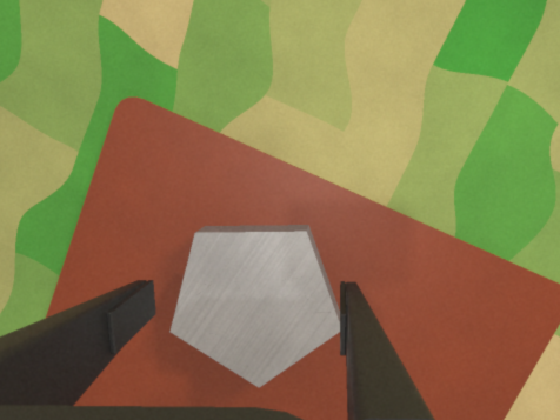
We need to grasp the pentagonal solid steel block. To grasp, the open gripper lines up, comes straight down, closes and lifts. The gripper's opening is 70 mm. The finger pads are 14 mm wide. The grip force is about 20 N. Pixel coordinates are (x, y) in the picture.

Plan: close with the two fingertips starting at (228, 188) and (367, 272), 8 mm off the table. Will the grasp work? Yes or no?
No
